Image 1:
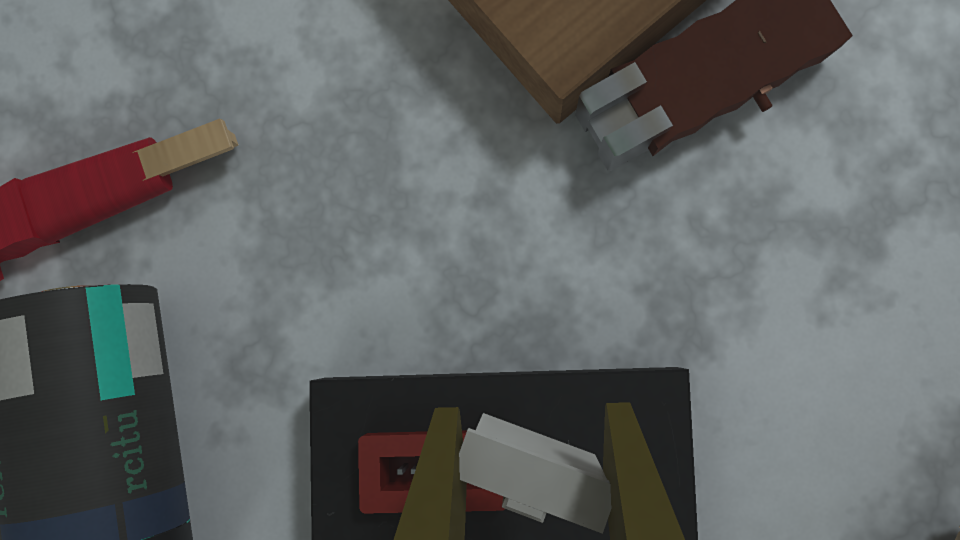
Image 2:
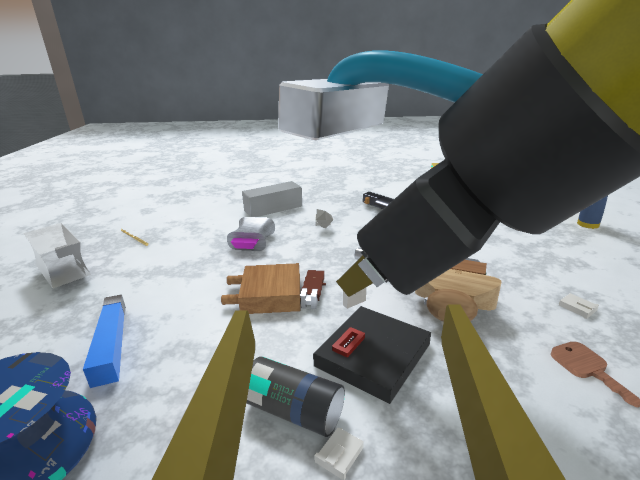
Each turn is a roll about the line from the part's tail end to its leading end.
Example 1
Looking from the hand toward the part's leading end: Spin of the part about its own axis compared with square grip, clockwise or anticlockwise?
Clockwise

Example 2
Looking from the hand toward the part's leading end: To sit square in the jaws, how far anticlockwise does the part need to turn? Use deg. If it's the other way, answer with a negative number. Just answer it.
22
